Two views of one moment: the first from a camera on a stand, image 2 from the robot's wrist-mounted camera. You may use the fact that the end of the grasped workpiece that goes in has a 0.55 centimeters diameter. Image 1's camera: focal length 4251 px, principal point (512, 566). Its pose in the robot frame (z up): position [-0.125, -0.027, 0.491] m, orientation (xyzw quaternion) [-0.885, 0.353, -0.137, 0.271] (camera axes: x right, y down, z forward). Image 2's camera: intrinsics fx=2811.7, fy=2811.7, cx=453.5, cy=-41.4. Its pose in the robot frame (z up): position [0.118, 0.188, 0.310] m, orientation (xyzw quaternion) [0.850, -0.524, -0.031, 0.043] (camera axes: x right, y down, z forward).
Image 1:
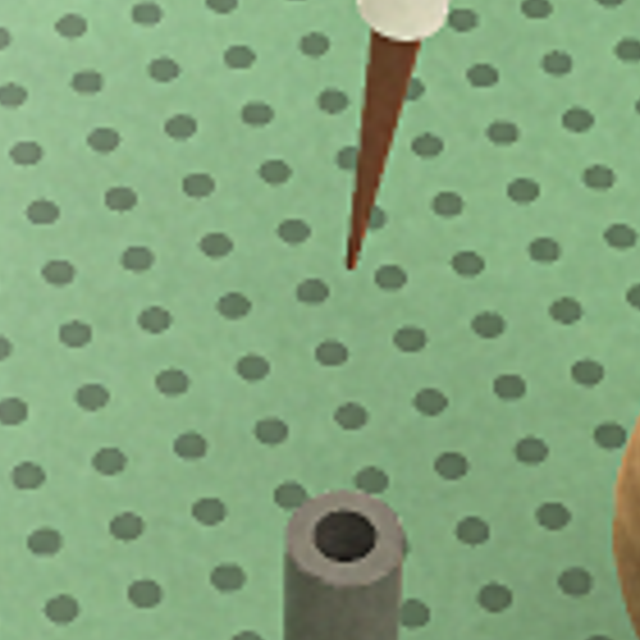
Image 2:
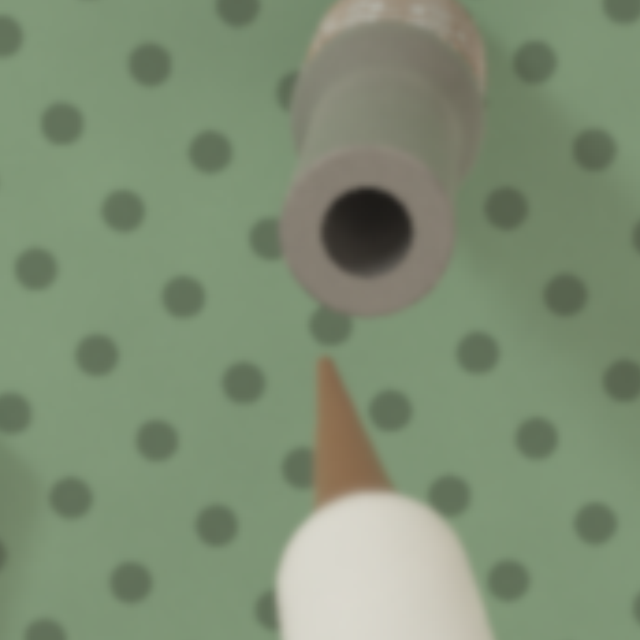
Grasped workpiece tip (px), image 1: (350, 266)
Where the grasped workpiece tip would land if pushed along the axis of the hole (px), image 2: (356, 214)
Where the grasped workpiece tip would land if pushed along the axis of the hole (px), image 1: (342, 524)
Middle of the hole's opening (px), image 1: (344, 536)
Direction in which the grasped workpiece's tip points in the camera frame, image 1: [-0.15, 0.55, 0.82]
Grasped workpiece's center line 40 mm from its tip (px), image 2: (371, 572)
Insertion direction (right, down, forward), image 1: [-0.05, 0.58, 0.81]
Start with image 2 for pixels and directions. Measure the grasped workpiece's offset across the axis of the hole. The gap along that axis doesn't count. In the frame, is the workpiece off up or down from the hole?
up
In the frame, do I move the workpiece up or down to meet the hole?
down
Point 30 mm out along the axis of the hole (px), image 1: (350, 375)
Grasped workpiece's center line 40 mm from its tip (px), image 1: (399, 19)
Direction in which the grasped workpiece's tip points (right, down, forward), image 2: [-0.10, -0.10, 0.99]
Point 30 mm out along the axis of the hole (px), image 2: (350, 322)
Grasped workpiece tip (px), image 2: (325, 364)
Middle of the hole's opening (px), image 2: (367, 232)
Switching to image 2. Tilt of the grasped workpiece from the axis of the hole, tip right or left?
Left
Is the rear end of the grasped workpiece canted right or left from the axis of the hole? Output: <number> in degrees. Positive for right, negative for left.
6
